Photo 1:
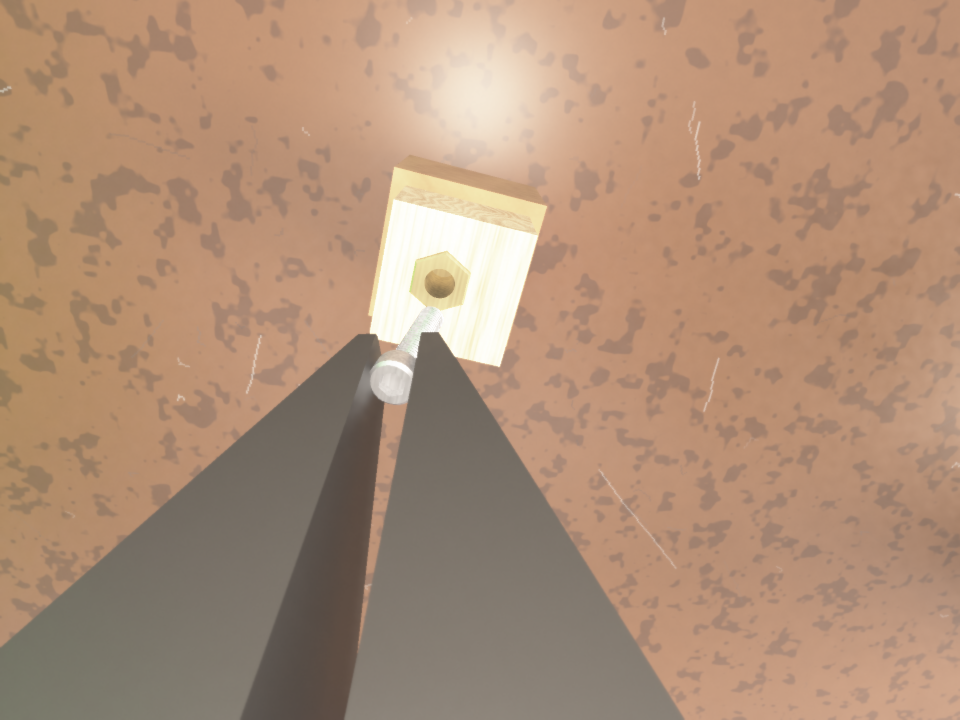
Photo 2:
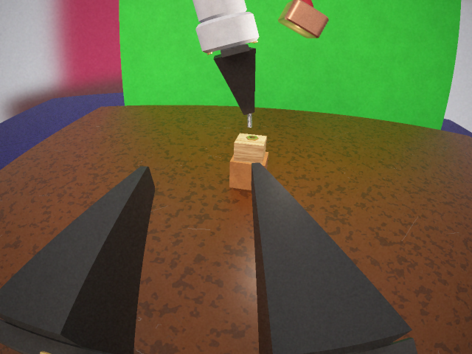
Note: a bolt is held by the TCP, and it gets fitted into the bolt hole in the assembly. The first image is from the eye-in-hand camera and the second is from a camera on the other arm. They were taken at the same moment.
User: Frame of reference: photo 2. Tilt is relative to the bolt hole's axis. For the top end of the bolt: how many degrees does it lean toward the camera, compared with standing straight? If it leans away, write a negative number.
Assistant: -9°

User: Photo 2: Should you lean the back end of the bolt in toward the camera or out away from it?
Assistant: toward

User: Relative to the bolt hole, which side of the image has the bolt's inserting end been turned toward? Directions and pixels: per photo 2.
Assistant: Right

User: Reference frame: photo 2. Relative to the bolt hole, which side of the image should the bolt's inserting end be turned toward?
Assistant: Left

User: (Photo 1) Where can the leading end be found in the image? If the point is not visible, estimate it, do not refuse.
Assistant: (431, 317)

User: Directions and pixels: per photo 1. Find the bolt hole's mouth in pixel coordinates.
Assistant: (439, 283)

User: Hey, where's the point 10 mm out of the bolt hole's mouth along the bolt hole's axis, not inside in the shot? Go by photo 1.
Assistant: (436, 299)

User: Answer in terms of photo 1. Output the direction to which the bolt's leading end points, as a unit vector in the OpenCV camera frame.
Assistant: [0.15, -0.45, 0.88]

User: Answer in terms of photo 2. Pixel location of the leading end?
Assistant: (249, 126)

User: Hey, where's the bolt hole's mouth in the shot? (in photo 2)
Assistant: (252, 137)

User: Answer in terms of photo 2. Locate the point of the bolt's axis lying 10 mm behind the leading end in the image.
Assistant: (249, 117)

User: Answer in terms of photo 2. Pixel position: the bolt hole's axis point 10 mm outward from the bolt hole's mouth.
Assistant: (252, 128)

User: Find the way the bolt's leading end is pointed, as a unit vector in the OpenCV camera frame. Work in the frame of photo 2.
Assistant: [0.02, 0.94, 0.35]

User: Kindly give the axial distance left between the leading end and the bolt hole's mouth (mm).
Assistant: 11 mm

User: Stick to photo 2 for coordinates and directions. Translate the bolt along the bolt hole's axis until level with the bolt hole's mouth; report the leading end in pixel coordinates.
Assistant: (249, 136)

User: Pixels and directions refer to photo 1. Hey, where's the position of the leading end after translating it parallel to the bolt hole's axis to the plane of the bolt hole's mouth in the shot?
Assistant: (435, 299)
